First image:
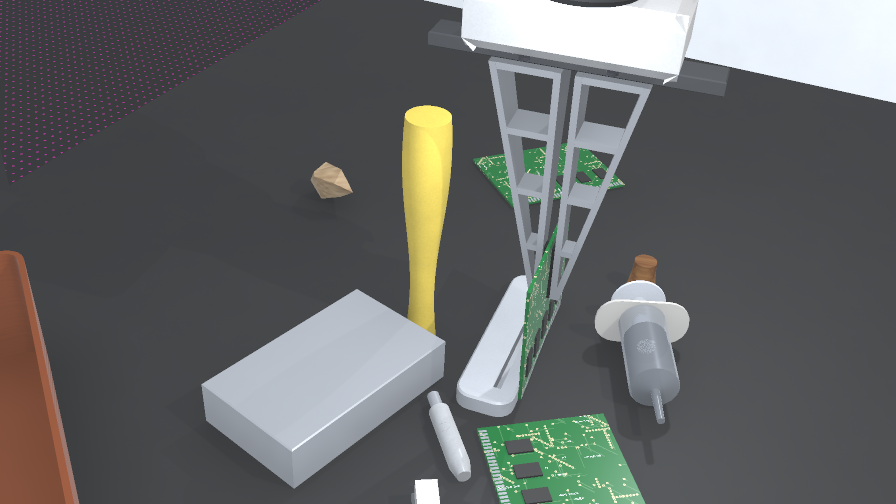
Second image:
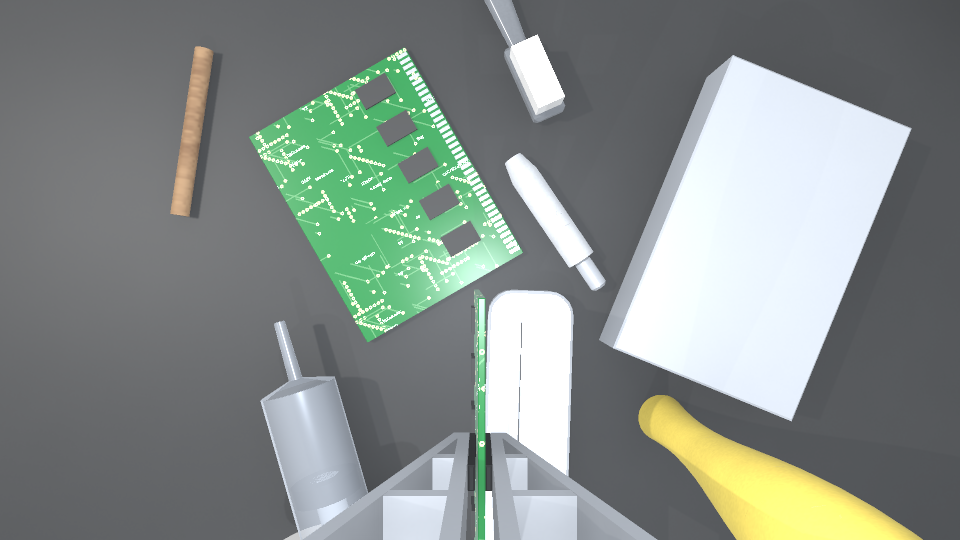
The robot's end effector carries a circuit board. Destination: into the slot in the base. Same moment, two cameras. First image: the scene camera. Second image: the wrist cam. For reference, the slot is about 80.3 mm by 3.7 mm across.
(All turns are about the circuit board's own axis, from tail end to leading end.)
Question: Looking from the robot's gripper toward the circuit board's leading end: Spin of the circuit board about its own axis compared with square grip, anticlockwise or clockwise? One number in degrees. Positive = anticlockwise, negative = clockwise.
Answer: 0.0
